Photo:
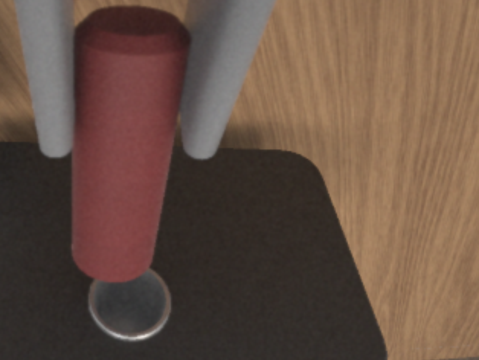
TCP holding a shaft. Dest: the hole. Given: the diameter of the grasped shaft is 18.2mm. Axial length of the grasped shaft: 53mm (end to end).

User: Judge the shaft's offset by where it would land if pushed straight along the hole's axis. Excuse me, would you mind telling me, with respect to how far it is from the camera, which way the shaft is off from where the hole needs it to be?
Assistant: Too far from the camera
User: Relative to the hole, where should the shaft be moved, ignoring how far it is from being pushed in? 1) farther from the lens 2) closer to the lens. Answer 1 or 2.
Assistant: 2
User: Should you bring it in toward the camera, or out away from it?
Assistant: In toward the camera
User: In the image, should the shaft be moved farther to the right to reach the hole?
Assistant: Yes
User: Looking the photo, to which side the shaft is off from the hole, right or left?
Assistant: Left
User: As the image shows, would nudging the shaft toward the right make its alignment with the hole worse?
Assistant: No
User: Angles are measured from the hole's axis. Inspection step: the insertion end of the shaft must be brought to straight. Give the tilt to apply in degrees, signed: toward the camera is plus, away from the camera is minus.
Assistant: -12.4°
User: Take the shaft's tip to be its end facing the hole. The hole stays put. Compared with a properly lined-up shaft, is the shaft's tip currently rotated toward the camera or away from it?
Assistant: The tip is rotated 12.4° toward the camera.
